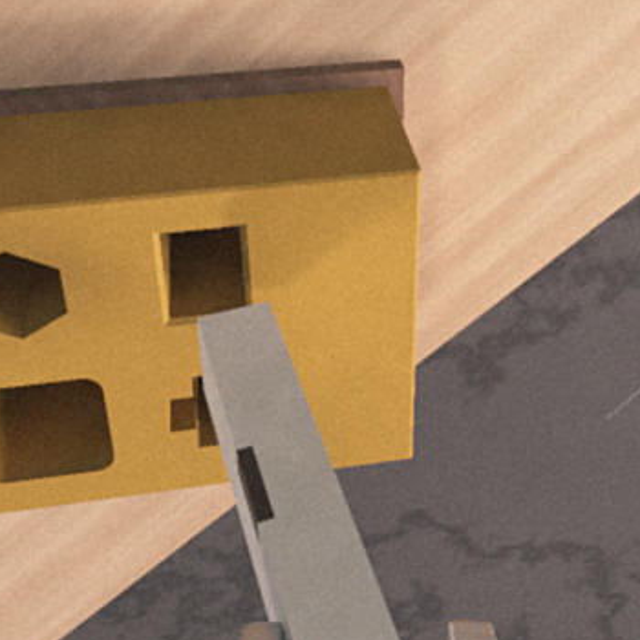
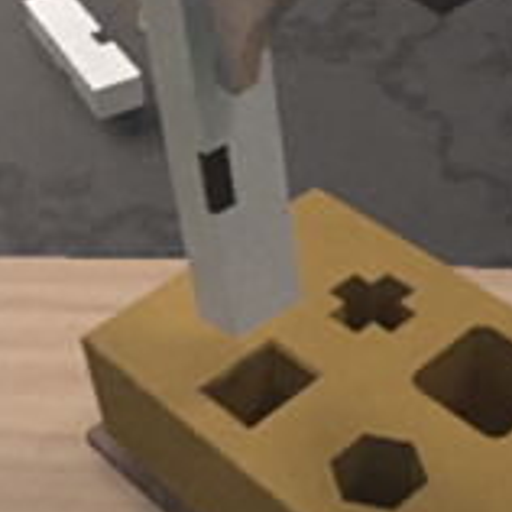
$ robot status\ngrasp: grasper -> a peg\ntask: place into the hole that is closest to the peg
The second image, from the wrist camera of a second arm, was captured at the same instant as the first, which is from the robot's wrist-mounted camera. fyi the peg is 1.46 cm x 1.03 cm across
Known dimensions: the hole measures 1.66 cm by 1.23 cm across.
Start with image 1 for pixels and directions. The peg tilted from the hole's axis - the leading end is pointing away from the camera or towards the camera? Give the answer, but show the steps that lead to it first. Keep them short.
If it were straight, the peg would be seen about 42° from end-on
It's seen about 47° from end-on
Its back end leans 47 - 42 = 5° away from the camera, so its leading end points towards the camera
Final answer: Towards

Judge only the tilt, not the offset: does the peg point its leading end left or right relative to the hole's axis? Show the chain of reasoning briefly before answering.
Leading end at x=235, y=346
30 mm back along its center line: x=293, y=521
If it were straight, that would be at x=250, y=519
The difference has a component of 43.5 px right
At about 8.42 px/mm, that's 43.5 / 8.42 = 5.2 mm
Its back end leans asin(5.2 / 30) = 10° that way, so its leading end points left
Final answer: Left

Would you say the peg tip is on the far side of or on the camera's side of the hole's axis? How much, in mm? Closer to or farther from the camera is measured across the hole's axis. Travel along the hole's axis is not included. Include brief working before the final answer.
Image 1: leading end at x=235, y=346, hole at x=204, y=276
Image 2: leading end at x=250, y=308, hole at x=261, y=382
Let g be the gap along the axis, d the offset away from image 1's camera, and s the offset to the right in image 1
s ≈ 4.0 mm
In image 1 it looks 10.3 mm out along the axis: 0.62 g + 0.79 d - 0.02 s = 10.3
In image 2 it looks -0.6 mm across the axis (right is positive): 0.8 d - 0.61 s = -0.6
Solving: g = 13.8 mm, d = 2.3 mm
Final answer: Far side, 2.3 mm
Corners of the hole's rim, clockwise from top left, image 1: x=158, y=236, x=241, y=228, x=247, y=313, x=169, y=322
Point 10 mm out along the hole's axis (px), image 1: x=206, y=319
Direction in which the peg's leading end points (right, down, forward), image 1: [-0.33, -0.52, 0.79]
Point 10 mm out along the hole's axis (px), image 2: x=257, y=343
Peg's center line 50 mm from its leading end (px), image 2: x=206, y=30
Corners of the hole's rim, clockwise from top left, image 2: x=203, y=390, x=272, y=341, x=319, y=375, x=250, y=427
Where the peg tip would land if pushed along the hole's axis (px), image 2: x=256, y=364
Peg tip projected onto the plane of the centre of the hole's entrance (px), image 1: x=230, y=285

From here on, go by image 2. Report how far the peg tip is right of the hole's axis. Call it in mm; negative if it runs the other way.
-0.6
